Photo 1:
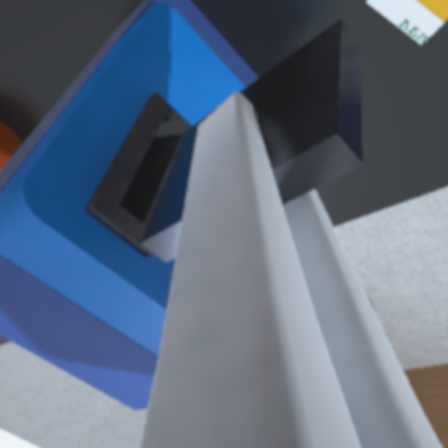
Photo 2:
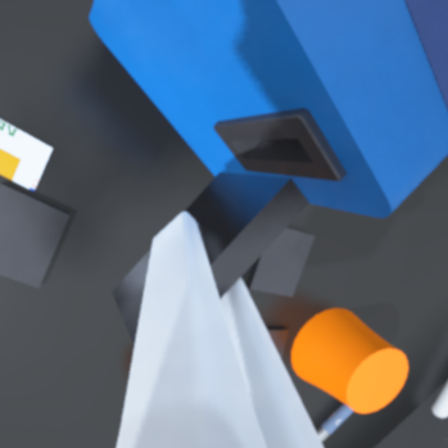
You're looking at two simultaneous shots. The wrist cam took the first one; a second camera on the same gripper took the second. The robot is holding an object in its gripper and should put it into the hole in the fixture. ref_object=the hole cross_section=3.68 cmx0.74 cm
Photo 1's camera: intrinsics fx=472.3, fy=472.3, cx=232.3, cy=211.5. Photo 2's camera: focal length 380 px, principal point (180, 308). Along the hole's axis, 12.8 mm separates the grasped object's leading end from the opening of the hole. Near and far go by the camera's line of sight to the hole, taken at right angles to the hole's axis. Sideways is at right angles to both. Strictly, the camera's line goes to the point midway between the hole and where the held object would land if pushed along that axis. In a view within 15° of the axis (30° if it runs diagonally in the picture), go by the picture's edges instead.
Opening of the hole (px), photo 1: (155, 164)
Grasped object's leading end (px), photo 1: (175, 190)
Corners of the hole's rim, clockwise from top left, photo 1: (165, 115), (183, 133), (143, 223), (119, 204)
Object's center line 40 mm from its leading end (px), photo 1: (322, 99)
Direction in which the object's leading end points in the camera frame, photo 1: [-0.71, 0.38, 0.59]
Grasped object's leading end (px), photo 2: (257, 184)
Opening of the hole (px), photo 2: (266, 150)
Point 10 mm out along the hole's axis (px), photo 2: (241, 177)
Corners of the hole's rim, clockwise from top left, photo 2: (230, 141), (297, 138), (313, 162), (243, 159)
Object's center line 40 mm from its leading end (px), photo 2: (147, 306)
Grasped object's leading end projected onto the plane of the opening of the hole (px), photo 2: (295, 144)
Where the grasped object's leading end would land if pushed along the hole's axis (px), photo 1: (141, 211)

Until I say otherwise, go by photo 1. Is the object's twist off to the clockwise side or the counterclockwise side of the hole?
counterclockwise

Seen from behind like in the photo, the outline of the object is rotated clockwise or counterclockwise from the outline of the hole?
counterclockwise

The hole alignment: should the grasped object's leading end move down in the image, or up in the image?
Up

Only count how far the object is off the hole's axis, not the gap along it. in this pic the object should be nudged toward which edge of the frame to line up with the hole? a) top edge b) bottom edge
a

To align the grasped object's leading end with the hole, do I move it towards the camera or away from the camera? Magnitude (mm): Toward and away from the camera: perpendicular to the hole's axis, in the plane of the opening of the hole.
Away, 14 mm

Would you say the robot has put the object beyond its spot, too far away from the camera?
No

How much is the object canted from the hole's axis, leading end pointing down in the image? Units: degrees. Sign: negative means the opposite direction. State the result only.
1
